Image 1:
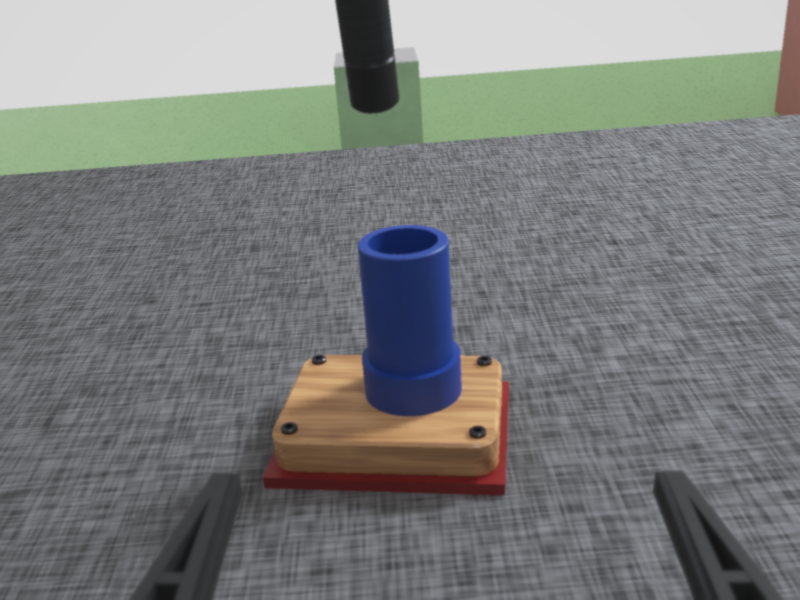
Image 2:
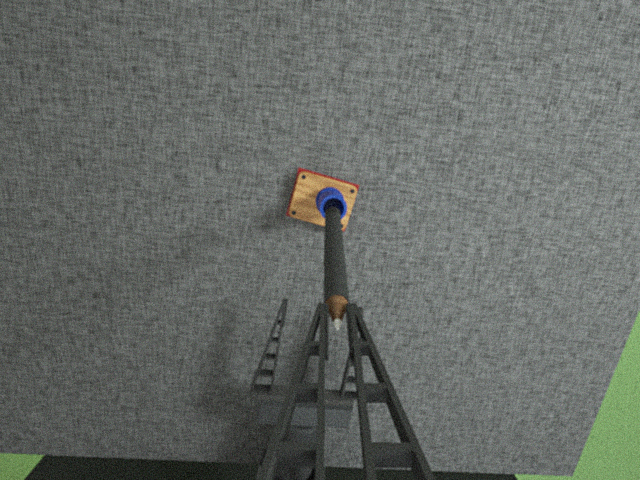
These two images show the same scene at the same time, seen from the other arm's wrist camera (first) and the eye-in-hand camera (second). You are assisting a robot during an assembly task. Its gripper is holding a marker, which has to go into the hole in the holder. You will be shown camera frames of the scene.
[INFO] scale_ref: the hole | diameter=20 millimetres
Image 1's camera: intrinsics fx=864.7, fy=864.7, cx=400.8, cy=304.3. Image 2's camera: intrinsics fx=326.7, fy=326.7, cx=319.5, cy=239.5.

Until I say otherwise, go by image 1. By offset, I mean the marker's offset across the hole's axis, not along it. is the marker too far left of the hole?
yes
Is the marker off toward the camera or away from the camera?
away from the camera
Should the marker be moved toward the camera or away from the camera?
toward the camera
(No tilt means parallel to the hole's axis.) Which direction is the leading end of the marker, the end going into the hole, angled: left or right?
right
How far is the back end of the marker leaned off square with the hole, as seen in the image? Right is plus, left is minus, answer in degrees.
-3°
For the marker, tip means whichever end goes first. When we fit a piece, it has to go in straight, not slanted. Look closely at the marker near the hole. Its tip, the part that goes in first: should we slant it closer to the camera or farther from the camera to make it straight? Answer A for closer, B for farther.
A
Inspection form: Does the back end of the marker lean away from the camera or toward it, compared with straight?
The back end leans 12° toward the camera.
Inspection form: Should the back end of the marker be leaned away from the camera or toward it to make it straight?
The back end should be leaned 12° away from the camera.
